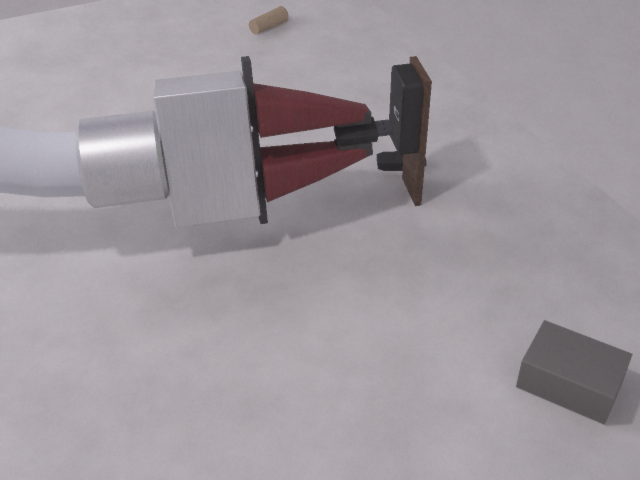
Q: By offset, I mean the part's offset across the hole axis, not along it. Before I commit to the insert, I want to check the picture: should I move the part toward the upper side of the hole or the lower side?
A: Move it toward the upper side in the picture.
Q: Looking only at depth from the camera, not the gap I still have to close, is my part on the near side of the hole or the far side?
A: It's on the near side.
